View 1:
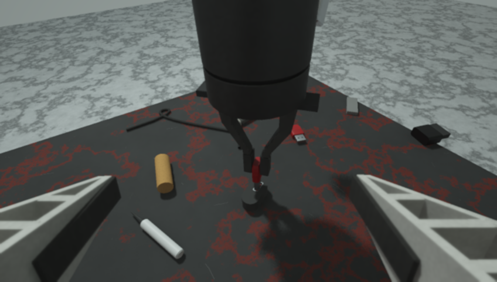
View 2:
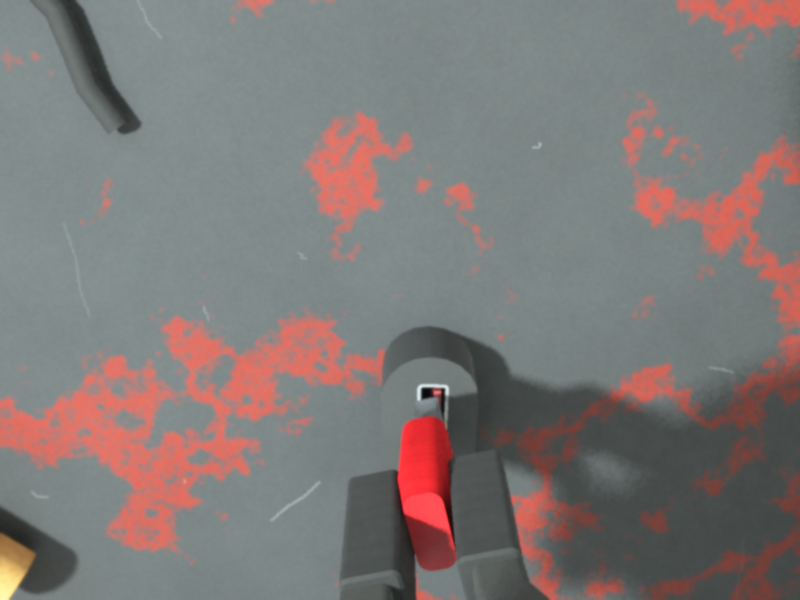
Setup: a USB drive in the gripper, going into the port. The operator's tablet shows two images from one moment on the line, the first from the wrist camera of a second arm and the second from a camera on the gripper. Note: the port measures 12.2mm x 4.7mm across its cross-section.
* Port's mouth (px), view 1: [258, 186]
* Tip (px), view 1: [257, 185]
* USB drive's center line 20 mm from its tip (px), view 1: [257, 171]
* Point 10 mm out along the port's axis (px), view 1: [258, 180]
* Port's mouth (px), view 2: [432, 415]
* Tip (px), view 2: [432, 426]
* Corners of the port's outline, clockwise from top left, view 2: [420, 386], [445, 387], [443, 442], [418, 441]
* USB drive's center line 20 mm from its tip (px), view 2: [431, 484]
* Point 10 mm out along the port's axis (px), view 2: [434, 444]
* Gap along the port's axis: 2.5 mm
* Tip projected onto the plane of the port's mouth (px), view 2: [432, 419]
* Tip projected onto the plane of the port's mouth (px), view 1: [257, 187]
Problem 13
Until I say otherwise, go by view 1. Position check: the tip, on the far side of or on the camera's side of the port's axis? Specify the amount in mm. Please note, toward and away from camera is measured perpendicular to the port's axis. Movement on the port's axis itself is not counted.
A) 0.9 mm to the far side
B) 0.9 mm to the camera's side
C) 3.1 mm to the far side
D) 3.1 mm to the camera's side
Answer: B
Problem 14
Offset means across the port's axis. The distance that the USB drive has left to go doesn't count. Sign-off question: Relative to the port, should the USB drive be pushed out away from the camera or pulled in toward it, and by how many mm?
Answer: Out away from the camera, 0.9 mm
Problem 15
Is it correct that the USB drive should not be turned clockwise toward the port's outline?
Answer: No
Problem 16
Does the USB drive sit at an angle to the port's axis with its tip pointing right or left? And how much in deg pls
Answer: 0.3 degrees right
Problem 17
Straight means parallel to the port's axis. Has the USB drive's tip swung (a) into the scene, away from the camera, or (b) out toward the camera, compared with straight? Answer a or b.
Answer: b
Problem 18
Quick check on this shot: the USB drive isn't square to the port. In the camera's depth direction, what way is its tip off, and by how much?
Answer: Toward the camera, 5.4°
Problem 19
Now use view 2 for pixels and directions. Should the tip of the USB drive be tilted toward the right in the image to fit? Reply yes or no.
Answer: no
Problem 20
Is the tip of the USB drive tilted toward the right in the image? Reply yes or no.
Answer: yes
